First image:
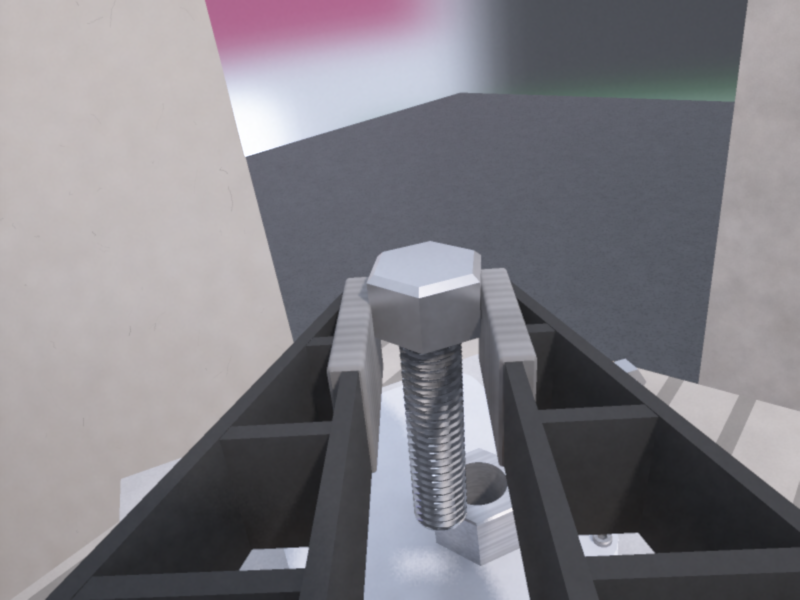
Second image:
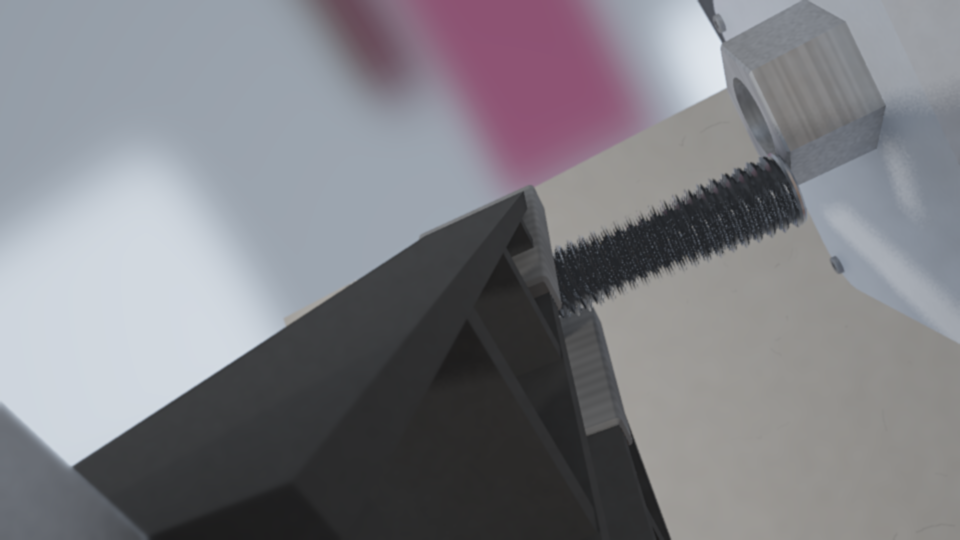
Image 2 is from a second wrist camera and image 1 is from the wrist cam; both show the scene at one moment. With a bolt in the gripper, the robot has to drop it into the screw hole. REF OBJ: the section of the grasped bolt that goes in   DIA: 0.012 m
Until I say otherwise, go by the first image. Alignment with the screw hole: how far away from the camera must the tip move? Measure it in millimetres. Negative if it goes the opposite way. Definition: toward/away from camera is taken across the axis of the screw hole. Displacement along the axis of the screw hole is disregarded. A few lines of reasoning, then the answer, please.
The first image: tip at [440, 511], screw hole at [477, 482]
The second image: tip at [789, 187], screw hole at [753, 118]
Let g be the gap along the axis, d the offset away from the first image's camera, and s the offset to the right in the first image
s ≈ -9.1 mm
In the first image it looks -5.5 mm out along the axis: 0.7 g + 0.71 d + 0.03 s = -5.5
In the second image it looks -0.2 mm out along the axis: 0.98 g + 0.16 d - 0.07 s = -0.2
Solving: g = 0.4 mm, d = -7.8 mm
Final answer: 7.8
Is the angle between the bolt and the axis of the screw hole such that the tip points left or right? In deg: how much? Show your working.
Tip at [440, 511]
50 mm back along its center line: [428, 312]
If it were straight, that would be at [412, 313]
The difference has a component of 16.0 px right
At about 5.58 px/mm, that's 16.0 / 5.58 = 2.9 mm
Its rear end leans asin(2.9 / 50) = 3° that way, so its tip points left
Final answer: left, 3°
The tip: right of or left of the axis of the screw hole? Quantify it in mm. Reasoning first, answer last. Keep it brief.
Tip at [440, 511], screw hole at [477, 482]
Gap along the axis ≈ 0.5 mm
Pushed straight in, it lands at [440, 512]
Its miss has a component of 40.4 px left
Scale that way ≈ 4.45 px/mm
Offset = 40.4 / 4.45 = 9.1 mm
Final answer: left, 9.1 mm
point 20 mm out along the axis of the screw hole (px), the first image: [471, 414]
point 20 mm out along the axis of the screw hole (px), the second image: [631, 179]
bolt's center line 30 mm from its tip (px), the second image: [598, 267]
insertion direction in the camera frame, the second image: [0.87, -0.43, -0.25]
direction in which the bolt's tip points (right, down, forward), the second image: [0.89, -0.39, -0.23]
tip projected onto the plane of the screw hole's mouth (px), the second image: [792, 186]
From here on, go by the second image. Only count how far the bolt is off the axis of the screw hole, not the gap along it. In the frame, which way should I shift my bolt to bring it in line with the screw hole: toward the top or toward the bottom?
top
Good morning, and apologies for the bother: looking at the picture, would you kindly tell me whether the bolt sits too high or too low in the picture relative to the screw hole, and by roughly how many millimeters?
Too low, by 11.6 mm
